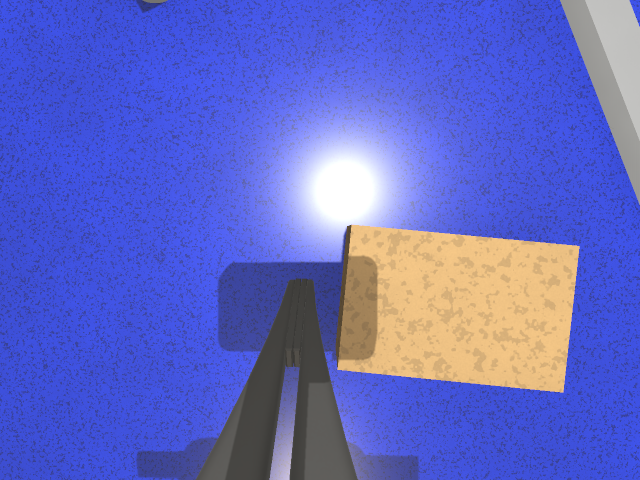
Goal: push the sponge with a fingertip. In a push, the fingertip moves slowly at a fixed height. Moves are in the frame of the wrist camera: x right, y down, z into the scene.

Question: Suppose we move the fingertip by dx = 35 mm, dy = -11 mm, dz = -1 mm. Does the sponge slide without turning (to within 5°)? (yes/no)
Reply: no
